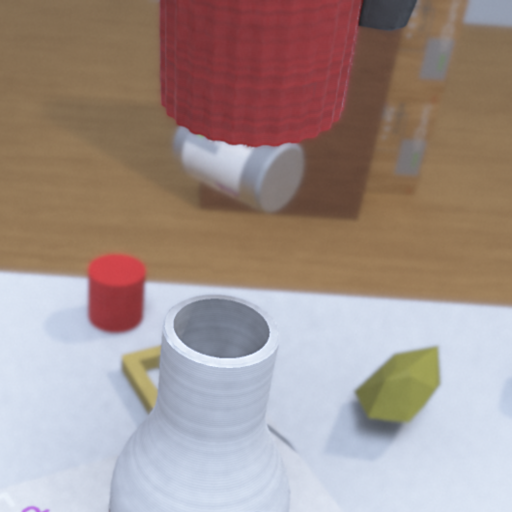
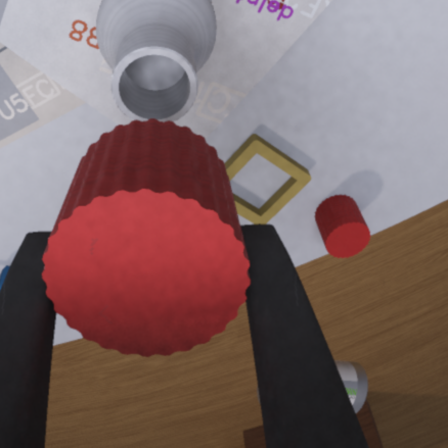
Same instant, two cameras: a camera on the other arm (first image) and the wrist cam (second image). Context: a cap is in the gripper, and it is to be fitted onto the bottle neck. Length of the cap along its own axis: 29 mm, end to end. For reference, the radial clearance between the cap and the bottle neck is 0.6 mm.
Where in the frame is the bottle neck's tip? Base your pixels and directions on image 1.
[221, 326]
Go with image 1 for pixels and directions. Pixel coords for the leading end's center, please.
[251, 96]
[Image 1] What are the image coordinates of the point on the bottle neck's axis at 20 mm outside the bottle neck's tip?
[233, 237]
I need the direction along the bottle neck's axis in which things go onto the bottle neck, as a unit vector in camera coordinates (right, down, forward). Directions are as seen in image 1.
[-0.06, 0.83, 0.56]
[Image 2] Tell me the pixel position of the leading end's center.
[151, 192]
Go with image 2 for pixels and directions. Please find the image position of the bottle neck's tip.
[154, 88]
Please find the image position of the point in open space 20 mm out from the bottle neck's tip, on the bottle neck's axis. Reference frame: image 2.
[153, 125]
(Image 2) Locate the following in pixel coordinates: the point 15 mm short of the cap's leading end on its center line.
[148, 232]
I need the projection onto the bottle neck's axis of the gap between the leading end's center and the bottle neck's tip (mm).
45.7
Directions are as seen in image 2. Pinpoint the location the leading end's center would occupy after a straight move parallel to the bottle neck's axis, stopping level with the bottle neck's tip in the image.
[154, 88]
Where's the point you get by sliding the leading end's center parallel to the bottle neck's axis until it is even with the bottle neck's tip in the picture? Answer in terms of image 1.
[221, 326]
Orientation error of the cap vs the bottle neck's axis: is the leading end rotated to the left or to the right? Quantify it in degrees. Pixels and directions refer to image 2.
1.4° right
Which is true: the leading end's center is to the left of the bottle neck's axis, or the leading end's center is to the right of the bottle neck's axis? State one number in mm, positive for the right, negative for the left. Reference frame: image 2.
0.0
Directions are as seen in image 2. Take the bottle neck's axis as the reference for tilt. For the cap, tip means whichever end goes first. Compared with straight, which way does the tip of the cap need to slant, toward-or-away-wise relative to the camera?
Toward the camera
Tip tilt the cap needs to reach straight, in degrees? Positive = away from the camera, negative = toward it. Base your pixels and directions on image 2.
-9.9°
